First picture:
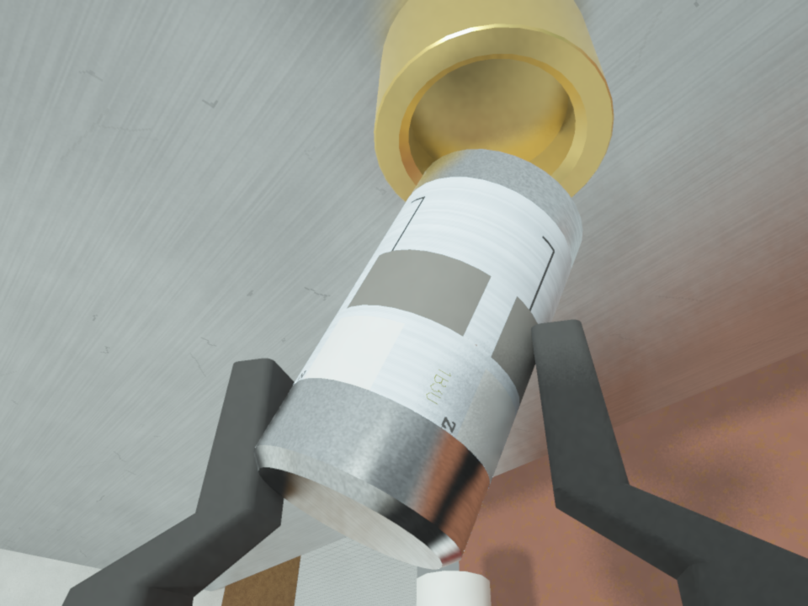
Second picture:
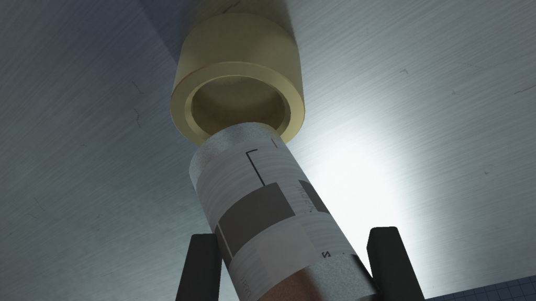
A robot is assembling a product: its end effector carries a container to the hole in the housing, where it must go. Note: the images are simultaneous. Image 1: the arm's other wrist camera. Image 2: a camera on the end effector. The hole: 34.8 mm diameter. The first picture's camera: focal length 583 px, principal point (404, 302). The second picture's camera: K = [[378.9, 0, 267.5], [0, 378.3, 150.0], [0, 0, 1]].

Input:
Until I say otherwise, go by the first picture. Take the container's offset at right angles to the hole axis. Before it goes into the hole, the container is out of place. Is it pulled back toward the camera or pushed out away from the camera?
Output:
Pushed out
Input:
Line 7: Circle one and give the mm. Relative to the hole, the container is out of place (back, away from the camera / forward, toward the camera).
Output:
Back, away from the camera, 1.7 mm
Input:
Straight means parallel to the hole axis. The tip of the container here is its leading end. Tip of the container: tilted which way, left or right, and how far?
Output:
24° to the right
